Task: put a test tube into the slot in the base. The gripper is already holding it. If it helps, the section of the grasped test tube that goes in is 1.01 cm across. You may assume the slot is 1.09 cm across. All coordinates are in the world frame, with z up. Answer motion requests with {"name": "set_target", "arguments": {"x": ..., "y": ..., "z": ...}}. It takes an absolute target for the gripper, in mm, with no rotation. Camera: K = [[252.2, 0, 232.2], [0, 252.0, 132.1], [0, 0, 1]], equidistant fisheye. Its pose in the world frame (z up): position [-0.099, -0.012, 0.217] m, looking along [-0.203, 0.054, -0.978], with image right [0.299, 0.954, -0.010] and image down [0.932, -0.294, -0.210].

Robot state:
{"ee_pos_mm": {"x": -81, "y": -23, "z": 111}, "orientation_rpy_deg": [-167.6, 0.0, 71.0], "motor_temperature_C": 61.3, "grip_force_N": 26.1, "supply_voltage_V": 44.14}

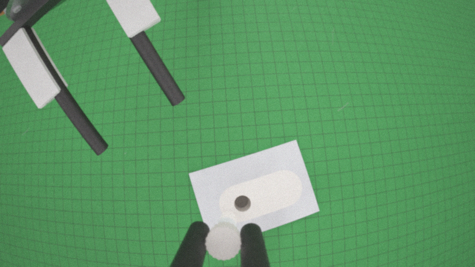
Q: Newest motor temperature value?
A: 61.3 C

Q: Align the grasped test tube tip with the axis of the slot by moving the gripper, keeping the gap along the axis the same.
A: {"name": "set_target", "arguments": {"x": -87, "y": -12, "z": 111}}
